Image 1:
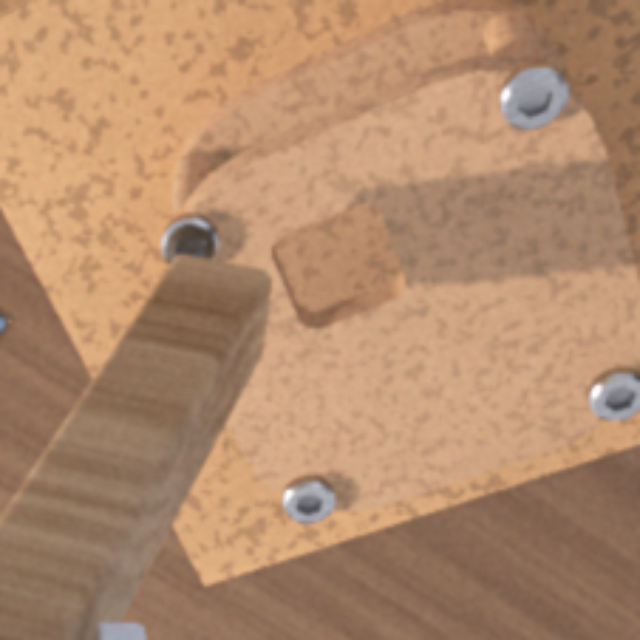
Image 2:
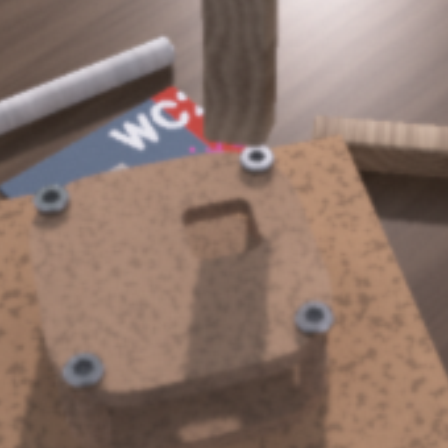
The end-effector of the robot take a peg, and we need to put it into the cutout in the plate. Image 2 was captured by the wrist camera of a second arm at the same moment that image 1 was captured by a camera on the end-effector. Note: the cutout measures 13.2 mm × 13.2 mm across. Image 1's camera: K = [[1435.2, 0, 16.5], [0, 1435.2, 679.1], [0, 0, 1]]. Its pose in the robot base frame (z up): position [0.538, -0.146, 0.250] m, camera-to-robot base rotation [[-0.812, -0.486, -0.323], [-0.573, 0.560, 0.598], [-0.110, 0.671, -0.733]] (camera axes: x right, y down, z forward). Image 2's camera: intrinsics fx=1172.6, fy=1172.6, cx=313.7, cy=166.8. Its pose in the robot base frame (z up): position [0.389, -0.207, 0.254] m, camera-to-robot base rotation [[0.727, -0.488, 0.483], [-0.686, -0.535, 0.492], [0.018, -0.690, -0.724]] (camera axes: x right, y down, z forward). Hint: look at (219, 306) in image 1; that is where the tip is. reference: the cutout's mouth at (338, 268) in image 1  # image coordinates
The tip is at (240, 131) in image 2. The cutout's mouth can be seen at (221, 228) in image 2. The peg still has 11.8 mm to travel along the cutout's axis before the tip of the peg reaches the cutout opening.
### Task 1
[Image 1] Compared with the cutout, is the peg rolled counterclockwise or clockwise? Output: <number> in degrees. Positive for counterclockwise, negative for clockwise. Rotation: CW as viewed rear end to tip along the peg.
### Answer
-28
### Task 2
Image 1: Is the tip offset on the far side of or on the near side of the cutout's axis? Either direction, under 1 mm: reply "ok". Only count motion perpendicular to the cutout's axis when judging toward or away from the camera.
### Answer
near side
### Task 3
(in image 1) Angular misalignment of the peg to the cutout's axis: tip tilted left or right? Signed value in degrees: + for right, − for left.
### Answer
16
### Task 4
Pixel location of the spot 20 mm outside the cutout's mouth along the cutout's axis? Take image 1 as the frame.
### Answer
(348, 353)
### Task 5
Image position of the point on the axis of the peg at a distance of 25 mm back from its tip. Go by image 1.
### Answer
(149, 424)
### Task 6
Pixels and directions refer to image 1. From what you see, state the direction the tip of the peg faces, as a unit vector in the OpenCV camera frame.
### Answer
[0.38, -0.65, 0.66]
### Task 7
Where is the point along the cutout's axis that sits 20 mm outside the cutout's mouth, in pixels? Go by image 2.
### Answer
(216, 153)
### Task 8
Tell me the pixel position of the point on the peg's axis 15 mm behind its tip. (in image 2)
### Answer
(240, 59)
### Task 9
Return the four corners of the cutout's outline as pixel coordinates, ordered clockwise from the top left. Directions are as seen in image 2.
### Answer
(179, 209), (247, 196), (264, 247), (194, 262)
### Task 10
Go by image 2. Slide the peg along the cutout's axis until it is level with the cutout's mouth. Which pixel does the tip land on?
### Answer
(241, 175)
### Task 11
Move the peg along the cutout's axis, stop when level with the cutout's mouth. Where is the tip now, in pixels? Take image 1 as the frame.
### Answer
(219, 259)
